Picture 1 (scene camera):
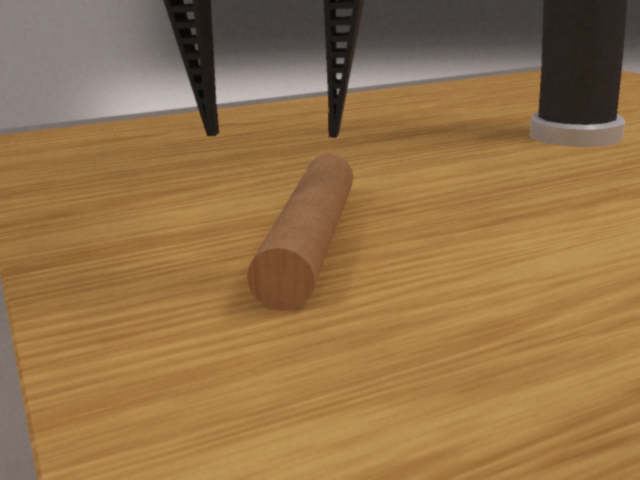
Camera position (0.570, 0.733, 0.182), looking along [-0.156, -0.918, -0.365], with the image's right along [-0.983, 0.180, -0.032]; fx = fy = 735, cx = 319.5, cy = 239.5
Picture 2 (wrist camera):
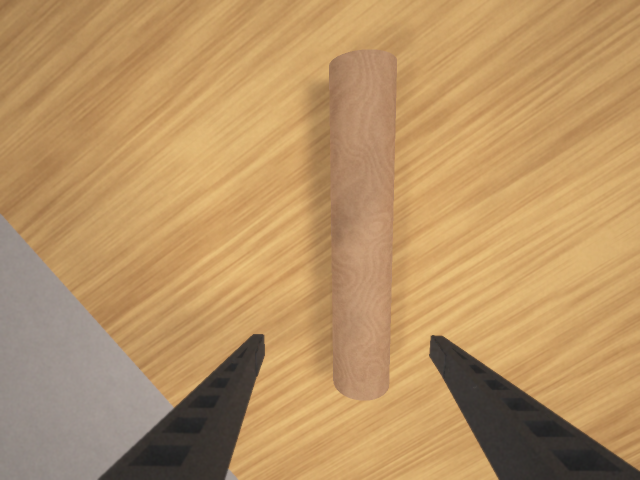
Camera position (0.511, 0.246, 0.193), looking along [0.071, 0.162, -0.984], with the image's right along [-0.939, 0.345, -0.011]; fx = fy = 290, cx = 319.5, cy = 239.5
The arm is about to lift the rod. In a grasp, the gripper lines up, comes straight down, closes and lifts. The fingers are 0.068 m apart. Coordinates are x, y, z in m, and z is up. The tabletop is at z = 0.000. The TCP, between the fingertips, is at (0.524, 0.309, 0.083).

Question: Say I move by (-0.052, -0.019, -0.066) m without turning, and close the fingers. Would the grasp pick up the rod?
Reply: No
